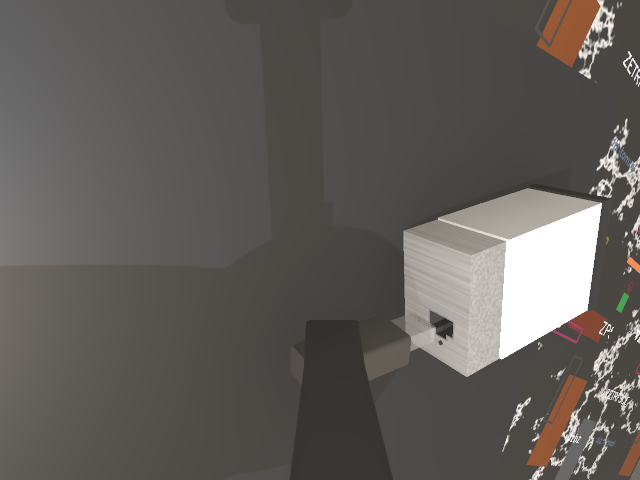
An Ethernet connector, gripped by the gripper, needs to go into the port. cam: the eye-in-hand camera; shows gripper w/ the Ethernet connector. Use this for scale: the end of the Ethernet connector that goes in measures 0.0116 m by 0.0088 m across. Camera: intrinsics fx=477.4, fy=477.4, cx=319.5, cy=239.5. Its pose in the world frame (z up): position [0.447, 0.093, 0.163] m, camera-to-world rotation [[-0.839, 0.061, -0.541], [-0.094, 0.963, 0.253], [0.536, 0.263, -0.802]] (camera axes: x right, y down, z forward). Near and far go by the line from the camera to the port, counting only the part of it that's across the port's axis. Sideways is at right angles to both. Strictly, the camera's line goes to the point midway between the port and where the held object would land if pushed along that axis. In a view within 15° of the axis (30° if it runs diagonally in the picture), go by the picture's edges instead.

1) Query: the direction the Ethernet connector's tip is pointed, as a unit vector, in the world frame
[-0.99, -0.14, 0.01]
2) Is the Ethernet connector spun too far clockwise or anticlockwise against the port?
clockwise
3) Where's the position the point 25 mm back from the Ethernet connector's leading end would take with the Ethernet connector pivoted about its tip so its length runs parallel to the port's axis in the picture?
(372, 350)
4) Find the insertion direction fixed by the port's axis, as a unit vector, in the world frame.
[-0.98, -0.21, 0.00]
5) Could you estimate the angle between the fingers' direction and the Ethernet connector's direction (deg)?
58 deg
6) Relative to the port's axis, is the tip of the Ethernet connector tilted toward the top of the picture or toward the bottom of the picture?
down
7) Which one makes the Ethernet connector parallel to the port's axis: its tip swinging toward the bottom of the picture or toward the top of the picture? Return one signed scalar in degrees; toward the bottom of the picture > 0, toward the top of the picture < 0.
-3
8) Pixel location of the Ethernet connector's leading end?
(424, 326)
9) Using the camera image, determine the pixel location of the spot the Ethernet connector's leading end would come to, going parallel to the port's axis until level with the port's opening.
(438, 319)
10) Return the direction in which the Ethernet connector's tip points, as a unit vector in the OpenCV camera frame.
[0.85, -0.19, 0.50]
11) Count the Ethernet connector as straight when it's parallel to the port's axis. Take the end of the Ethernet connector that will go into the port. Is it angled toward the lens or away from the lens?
Away from the lens
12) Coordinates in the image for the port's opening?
(441, 323)
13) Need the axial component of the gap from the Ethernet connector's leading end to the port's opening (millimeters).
7.6 mm
